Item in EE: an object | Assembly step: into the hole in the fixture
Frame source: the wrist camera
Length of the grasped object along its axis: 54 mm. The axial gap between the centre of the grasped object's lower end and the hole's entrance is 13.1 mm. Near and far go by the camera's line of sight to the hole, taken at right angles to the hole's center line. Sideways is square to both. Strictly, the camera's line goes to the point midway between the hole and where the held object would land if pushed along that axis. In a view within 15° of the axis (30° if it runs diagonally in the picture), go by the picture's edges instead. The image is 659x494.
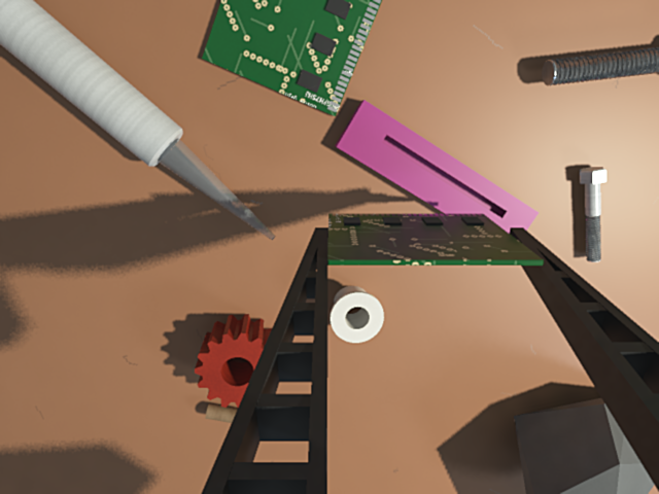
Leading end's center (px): (405, 215)
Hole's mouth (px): (446, 177)
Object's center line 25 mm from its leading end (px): (417, 233)
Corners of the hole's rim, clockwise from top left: (386, 134), (507, 211), (502, 218), (381, 142)
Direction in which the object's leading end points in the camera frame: [0.00, -0.30, 0.95]
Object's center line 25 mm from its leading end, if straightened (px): (424, 229)
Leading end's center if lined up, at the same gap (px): (458, 181)
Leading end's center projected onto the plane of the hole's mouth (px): (397, 209)
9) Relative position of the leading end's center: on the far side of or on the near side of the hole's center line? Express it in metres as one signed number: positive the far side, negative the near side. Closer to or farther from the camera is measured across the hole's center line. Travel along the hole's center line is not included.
-0.0118
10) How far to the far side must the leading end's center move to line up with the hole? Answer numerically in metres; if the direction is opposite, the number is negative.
0.0118
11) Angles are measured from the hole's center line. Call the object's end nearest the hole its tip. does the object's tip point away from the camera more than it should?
yes
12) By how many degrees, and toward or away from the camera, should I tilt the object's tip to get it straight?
4 degrees, toward the camera.
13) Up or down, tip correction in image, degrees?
Down 5°
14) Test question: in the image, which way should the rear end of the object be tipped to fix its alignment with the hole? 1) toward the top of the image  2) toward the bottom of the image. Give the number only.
1
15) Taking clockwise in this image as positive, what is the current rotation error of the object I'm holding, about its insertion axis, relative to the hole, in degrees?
-31°
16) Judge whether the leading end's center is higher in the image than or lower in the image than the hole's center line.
Lower
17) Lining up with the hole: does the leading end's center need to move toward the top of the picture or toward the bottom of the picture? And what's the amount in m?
Up, 0.0199 m
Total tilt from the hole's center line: 6°
